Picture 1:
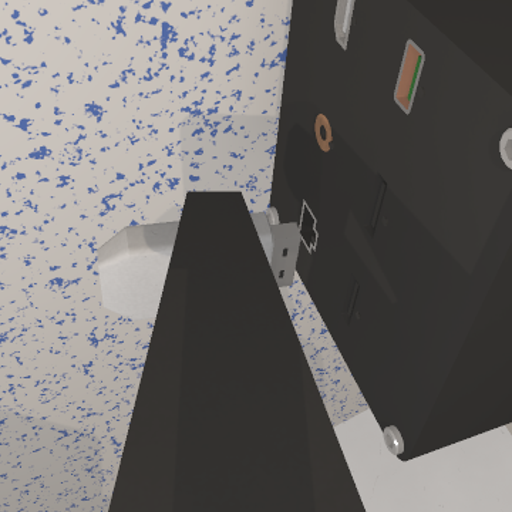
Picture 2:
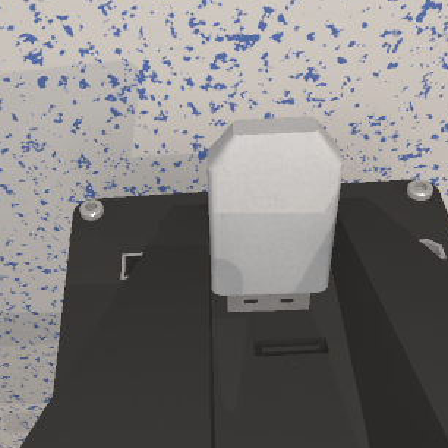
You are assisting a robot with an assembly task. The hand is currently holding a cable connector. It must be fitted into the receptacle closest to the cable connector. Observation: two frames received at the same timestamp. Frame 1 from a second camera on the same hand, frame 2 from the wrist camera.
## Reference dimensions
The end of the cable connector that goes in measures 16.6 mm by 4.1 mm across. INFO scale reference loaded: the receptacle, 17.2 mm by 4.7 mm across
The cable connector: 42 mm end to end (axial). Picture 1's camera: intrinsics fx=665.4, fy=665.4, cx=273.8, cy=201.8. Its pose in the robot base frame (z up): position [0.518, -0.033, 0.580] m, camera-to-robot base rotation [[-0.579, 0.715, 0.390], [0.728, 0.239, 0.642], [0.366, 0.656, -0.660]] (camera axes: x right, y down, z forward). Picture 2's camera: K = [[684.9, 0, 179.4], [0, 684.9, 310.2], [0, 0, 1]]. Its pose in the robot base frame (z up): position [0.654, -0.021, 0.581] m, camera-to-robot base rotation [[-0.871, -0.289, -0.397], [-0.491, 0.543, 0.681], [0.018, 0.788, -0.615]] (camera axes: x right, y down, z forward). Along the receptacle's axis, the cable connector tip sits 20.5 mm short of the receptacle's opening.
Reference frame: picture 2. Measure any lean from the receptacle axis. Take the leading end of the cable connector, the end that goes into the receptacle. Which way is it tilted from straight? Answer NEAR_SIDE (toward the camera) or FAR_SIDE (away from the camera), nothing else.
NEAR_SIDE
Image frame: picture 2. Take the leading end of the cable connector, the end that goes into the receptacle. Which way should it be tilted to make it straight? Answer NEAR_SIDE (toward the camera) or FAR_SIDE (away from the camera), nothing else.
FAR_SIDE
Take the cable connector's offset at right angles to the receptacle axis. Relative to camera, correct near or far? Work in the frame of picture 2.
Far
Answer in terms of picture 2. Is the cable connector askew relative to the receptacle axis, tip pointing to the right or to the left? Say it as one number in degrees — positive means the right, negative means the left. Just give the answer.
0.9
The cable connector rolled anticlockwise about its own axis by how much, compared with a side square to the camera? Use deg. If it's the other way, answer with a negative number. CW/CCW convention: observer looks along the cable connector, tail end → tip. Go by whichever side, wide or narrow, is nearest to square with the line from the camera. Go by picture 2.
5.9
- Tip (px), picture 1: (294, 254)
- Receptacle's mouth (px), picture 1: (374, 206)
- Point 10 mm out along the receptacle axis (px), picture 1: (335, 214)
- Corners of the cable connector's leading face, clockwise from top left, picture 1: (296, 222), (302, 236), (292, 285), (287, 271)
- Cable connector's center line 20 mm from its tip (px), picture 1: (205, 265)
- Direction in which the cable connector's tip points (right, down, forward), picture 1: [0.96, -0.10, 0.24]
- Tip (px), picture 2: (267, 304)
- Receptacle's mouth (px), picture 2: (290, 346)
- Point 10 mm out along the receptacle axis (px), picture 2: (293, 321)
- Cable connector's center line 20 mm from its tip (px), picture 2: (270, 229)
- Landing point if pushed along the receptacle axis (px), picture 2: (264, 359)
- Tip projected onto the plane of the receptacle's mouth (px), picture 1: (376, 235)
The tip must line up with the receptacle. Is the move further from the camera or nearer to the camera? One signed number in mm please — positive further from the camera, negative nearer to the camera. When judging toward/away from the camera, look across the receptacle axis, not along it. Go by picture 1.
-3
